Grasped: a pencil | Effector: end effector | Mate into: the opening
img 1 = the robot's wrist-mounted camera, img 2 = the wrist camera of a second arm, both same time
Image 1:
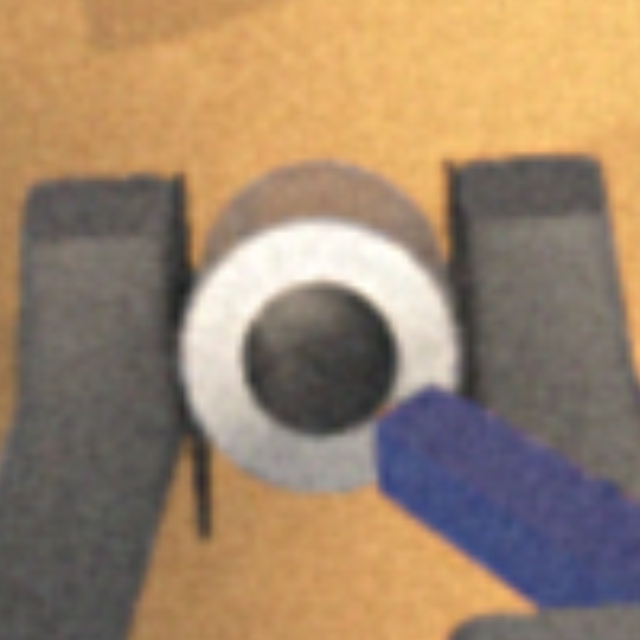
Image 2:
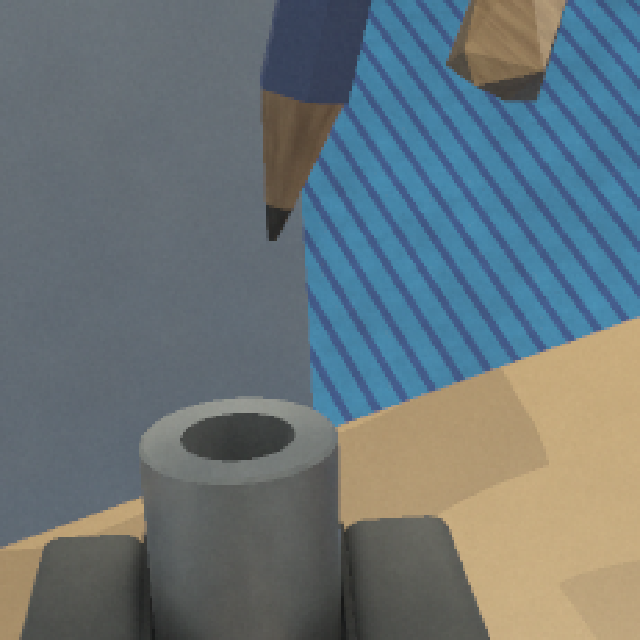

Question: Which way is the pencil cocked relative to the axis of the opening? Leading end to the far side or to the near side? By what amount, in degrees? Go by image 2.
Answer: Near side, 1°
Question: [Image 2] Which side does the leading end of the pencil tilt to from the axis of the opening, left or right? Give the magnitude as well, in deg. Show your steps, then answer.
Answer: Leading end at x=271, y=240
10 mm back along its center line: x=298, y=116
If it were straight, that would be at x=267, y=115
The difference has a component of 31.2 px right
At about 12.81 px/mm, that's 31.2 / 12.81 = 2.4 mm
Its rear end leans asin(2.4 / 10) = 14° that way, so its leading end points left
=> Left, 14°
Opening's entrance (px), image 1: x=320, y=359
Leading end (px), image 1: x=380, y=416
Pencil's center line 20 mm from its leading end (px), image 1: x=473, y=477
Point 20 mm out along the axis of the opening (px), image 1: x=318, y=424
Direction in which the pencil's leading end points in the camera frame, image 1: [-0.29, -0.28, 0.91]
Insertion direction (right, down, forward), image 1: [-0.05, -0.32, 0.94]
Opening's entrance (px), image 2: x=237, y=436
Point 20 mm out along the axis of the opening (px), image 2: x=225, y=210
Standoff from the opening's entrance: 17.4 mm
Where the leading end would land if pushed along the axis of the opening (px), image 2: x=279, y=434
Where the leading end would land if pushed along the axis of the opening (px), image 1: x=378, y=360
